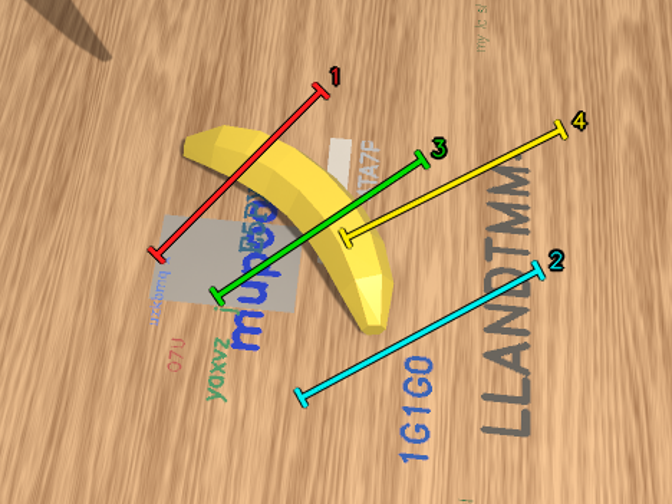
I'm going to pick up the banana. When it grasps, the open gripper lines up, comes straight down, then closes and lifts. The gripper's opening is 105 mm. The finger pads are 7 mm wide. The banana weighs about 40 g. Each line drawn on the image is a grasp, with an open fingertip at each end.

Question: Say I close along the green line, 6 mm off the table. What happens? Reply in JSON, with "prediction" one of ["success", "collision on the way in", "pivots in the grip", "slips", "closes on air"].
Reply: {"prediction": "success"}
